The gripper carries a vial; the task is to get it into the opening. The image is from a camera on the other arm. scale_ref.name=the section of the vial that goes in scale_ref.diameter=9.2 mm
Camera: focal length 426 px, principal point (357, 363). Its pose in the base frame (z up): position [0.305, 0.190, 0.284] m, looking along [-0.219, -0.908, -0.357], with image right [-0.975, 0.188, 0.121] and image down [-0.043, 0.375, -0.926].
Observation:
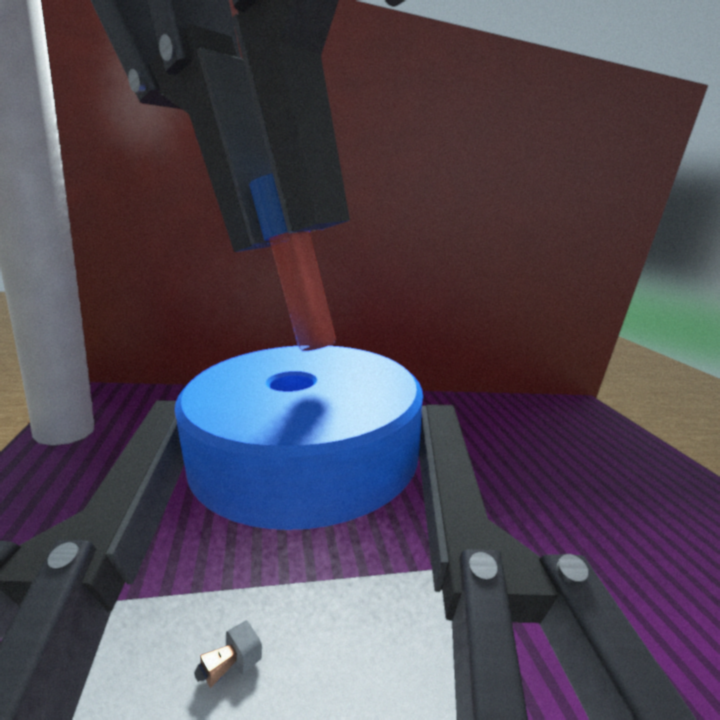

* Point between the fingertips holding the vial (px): (289, 237)
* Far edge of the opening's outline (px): (291, 372)

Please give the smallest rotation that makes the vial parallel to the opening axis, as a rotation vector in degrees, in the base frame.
[-11, -11, 1]
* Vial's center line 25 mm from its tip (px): (291, 242)
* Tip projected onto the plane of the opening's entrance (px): (319, 381)
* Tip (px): (318, 346)

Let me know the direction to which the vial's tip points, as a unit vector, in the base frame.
[-0.31, 0.20, -0.93]
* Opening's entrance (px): (291, 380)
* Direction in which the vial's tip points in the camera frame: [0.23, 0.95, 0.22]

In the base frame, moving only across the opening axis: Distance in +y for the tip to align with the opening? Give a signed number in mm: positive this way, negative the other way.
-1.8

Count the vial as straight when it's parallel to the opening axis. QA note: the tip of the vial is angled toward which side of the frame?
Right

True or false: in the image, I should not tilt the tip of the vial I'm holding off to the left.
False

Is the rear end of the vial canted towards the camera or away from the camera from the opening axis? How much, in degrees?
Away, 10.2°

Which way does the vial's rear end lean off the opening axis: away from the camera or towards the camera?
Away

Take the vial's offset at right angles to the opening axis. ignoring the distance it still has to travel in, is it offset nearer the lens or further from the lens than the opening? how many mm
nearer the lens, 1.4 mm
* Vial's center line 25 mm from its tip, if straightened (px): (314, 239)
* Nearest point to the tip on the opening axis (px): (289, 345)

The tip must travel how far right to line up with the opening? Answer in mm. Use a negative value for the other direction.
-6.9
